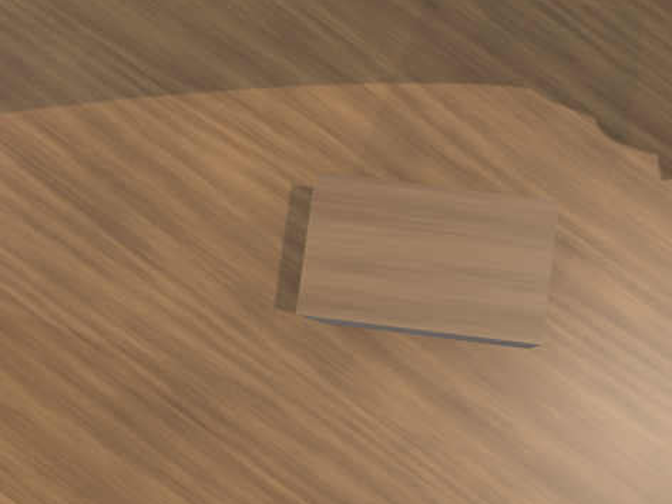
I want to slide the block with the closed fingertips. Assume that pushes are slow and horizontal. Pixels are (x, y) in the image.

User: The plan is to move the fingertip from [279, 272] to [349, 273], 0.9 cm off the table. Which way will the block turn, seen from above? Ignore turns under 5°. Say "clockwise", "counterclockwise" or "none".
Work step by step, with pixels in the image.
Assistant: In the image, it goes mostly right.
The center of mass is at [430, 267]. Projected to the push's height, it's at [432, 274].
The push's line passes through the center of mass.
Pushing right, through the center of mass, slides it with almost no turn.
Answer: none
